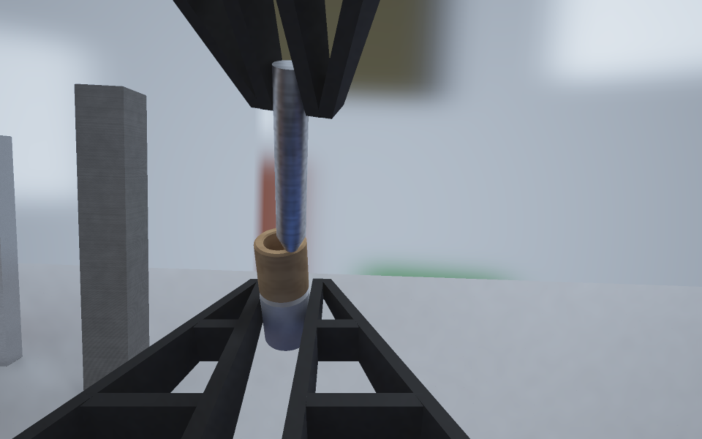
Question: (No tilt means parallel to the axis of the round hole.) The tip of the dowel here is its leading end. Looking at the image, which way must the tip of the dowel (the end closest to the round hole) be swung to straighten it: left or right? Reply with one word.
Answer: right
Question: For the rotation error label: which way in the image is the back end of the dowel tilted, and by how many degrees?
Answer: Right, 3°
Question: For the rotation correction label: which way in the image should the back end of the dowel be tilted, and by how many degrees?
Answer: Left, 3°
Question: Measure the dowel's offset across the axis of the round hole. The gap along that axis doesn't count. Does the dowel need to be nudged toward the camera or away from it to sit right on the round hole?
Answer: Away from it
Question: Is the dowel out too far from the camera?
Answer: No
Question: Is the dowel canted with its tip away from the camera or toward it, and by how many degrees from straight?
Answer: Tip away from the camera, 4°
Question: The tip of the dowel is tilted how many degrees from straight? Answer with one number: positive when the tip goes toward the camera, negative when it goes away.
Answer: -4°
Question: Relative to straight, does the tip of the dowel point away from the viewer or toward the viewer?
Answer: away
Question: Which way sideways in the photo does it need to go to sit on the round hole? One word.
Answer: left
